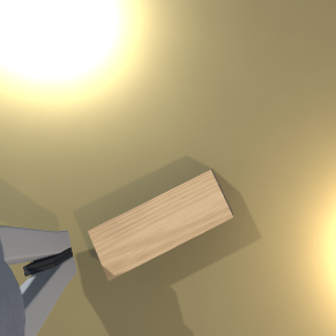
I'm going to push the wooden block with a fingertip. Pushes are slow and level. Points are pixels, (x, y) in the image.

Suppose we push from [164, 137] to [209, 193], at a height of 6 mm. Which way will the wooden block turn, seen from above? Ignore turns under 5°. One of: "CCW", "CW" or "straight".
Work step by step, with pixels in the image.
In the image, it goes mostly down.
The center of mass is at [164, 220].
The push's line passes right of the center of mass.
Pushing down, right of the center of mass, turns it clockwise.
Answer: CW
